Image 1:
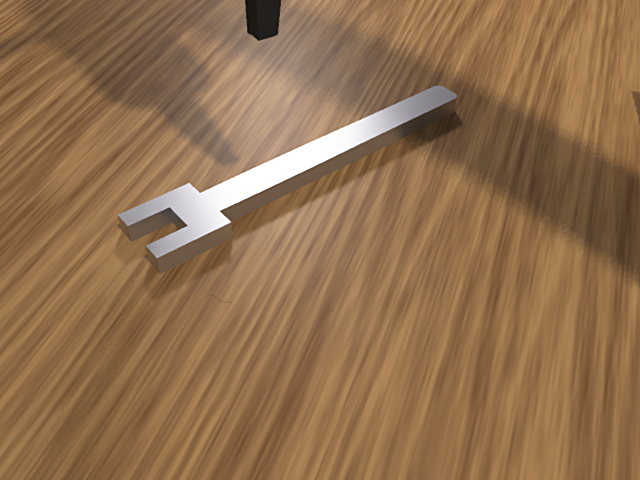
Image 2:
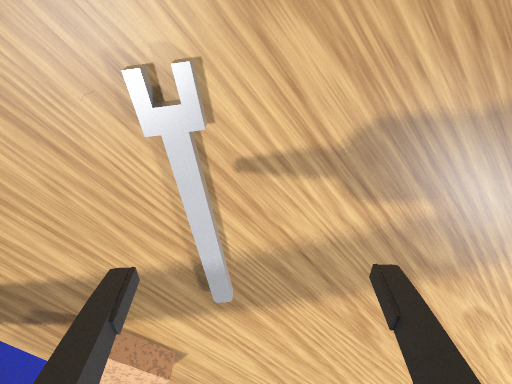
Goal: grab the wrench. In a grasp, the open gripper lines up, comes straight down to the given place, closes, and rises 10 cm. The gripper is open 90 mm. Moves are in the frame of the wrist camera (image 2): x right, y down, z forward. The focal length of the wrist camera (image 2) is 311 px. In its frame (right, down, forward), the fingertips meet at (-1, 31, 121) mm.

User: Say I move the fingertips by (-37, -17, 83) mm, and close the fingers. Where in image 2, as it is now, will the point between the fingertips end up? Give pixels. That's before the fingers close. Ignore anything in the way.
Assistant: (199, 213)

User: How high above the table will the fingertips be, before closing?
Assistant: 4 mm

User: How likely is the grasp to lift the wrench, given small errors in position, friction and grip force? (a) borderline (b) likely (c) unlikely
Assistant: b

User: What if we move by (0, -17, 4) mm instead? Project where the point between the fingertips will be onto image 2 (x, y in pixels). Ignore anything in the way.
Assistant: (254, 227)

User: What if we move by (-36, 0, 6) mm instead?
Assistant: (165, 267)

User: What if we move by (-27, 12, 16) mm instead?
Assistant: (193, 290)

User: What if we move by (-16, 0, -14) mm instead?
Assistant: (207, 281)

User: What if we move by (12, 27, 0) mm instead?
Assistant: (286, 342)

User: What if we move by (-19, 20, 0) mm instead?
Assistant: (206, 324)

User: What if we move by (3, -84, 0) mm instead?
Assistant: (262, 54)

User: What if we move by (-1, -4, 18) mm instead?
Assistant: (251, 252)
